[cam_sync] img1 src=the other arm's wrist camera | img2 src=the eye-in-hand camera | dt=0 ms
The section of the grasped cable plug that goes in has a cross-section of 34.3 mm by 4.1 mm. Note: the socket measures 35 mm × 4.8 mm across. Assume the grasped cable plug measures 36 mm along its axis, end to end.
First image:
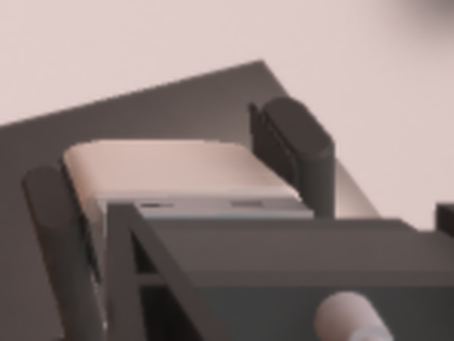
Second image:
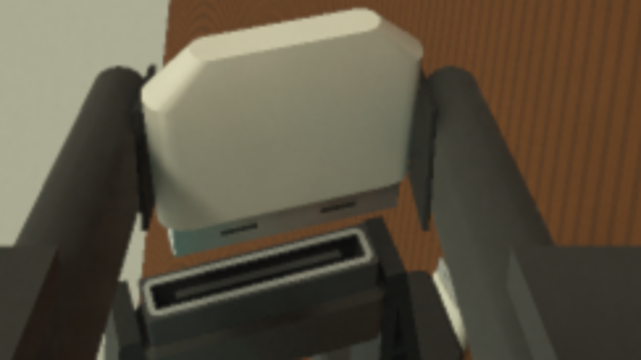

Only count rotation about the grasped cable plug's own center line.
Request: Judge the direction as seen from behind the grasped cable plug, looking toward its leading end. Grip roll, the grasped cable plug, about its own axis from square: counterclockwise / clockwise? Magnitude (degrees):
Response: counterclockwise, 17°

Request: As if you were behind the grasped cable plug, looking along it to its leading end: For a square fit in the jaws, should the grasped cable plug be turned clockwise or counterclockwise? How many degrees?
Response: clockwise, 17°

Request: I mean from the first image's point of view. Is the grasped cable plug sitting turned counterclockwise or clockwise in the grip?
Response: clockwise

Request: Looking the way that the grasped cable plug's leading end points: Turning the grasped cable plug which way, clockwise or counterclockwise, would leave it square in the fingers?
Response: clockwise
